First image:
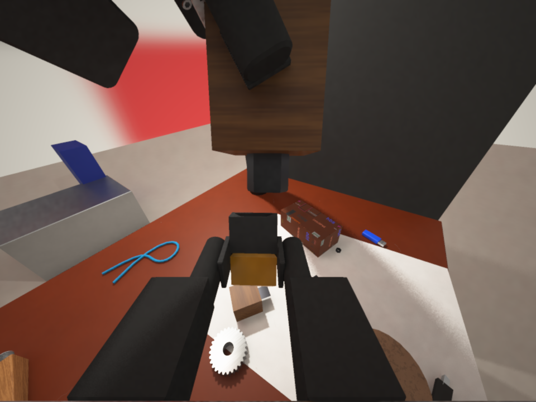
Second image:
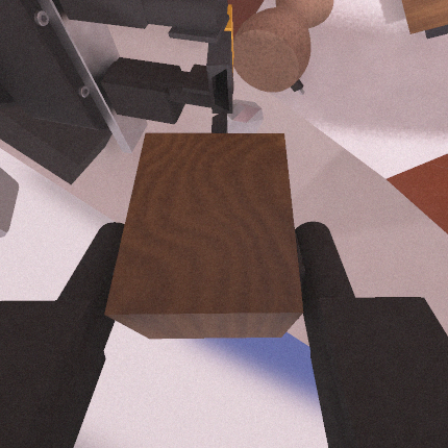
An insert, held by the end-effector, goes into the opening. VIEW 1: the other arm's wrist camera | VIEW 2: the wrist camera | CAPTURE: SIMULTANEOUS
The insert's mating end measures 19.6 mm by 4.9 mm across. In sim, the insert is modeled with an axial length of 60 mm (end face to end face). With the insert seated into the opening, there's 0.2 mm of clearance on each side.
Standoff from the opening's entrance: 11 mm
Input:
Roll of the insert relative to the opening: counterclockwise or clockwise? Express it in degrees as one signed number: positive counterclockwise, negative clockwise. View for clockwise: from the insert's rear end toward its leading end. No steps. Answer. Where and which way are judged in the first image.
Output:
-1.1
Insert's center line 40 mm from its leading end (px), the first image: (268, 97)
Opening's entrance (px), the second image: (220, 91)
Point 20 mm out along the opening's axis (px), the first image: (253, 172)
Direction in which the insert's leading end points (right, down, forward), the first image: [-0.01, 0.98, 0.21]
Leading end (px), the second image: (220, 128)
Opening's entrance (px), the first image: (253, 214)
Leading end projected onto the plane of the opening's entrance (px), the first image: (267, 214)
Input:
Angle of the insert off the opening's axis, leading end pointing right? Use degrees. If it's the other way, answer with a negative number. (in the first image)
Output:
0.0
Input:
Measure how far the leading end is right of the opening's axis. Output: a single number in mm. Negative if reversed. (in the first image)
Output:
6
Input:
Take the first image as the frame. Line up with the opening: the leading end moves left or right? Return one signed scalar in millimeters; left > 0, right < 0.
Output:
6
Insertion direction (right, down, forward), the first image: [-0.01, 0.98, 0.21]
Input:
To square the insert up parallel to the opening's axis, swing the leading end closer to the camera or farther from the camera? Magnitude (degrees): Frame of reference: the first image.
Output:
0.0 deg
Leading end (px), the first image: (267, 191)
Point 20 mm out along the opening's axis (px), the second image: (218, 137)
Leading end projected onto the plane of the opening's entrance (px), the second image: (221, 104)
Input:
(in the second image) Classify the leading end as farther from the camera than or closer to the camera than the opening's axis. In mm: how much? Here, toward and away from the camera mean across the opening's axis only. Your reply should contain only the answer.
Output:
Farther, 6 mm
